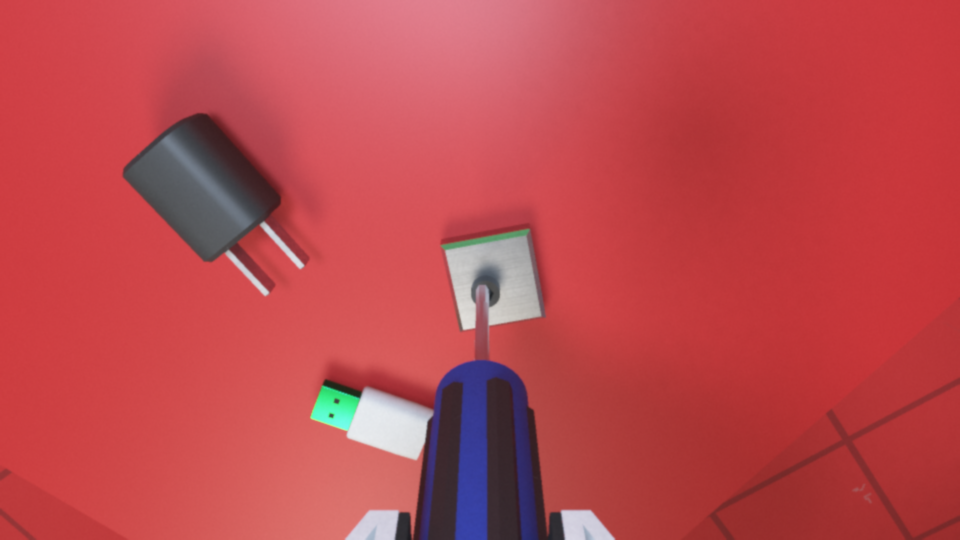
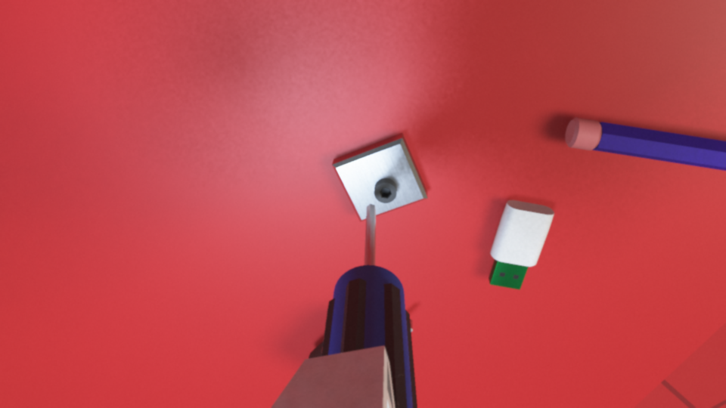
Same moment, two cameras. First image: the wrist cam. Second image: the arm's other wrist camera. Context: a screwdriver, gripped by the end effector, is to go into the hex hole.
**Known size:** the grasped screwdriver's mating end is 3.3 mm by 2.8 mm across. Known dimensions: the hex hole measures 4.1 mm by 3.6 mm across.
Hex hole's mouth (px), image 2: (385, 193)
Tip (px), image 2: (371, 207)
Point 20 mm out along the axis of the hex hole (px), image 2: (382, 220)
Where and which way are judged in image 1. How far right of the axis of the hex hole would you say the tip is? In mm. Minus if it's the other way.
-0.9
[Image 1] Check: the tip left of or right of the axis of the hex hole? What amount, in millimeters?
Left, 0.9 mm
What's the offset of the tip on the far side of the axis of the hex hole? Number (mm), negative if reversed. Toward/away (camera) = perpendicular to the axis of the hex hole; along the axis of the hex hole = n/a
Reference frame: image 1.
-4.7
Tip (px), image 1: (482, 289)
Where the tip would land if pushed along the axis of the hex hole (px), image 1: (482, 278)
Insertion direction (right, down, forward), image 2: [0.07, -0.46, 0.89]
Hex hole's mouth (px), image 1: (485, 294)
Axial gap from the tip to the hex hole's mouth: 7.9 mm
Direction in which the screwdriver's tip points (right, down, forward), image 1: [0.01, -0.40, 0.92]
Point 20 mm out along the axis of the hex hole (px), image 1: (484, 326)
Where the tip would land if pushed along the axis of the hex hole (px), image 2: (372, 197)
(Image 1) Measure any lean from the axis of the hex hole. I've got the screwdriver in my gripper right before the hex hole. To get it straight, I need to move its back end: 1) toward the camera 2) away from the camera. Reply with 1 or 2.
1
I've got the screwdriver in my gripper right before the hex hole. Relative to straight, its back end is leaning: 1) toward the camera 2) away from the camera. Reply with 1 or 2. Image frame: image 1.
2
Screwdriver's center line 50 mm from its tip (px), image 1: (481, 399)
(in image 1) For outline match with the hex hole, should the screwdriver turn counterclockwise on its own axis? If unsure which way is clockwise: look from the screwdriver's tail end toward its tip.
Yes
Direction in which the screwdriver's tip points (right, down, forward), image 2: [0.02, -0.44, 0.90]
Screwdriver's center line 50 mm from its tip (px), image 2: (368, 294)
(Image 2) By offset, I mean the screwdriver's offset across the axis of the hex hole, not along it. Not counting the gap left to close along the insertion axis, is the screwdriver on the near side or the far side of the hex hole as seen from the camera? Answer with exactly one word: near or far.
far
